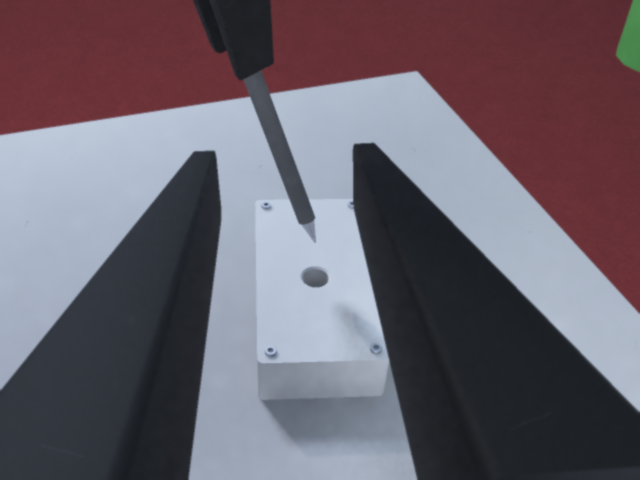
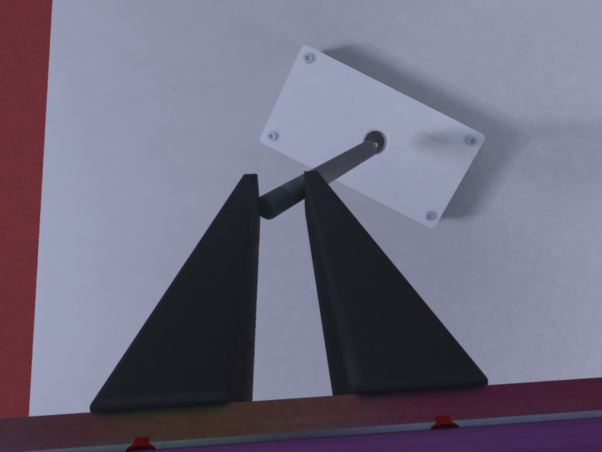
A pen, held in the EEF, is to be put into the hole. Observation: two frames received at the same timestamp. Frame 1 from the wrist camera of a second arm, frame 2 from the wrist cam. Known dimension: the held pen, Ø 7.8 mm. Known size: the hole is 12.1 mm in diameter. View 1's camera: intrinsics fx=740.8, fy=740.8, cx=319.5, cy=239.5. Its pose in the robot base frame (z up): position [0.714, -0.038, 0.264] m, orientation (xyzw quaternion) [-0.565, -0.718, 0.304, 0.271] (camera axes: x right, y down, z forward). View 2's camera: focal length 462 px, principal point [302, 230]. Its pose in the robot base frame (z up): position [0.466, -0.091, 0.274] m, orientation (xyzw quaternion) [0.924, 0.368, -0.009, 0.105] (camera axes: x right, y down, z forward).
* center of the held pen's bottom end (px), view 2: [377, 144]
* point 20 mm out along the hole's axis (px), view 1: [317, 244]
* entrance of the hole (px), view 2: [375, 142]
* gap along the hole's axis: 21.0 mm
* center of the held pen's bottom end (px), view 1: [315, 242]
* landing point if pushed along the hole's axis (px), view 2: [374, 143]
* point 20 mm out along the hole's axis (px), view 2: [378, 142]
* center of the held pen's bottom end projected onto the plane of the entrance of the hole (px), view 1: [313, 276]
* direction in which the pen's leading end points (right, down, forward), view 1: [0.31, 0.84, 0.44]
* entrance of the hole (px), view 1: [315, 276]
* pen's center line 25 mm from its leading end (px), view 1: [296, 193]
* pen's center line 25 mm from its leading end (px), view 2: [357, 155]

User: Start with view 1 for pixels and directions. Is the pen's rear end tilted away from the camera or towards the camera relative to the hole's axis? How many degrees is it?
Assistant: 14° away

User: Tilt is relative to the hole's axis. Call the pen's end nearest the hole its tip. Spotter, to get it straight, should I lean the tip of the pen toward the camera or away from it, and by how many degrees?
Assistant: Away from the camera, 14°

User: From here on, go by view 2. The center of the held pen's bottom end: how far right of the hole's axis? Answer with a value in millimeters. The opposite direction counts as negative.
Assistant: -0.7

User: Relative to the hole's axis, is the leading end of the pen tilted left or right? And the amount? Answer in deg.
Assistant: 23° right

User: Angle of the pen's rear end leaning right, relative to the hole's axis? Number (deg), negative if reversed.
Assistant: -23
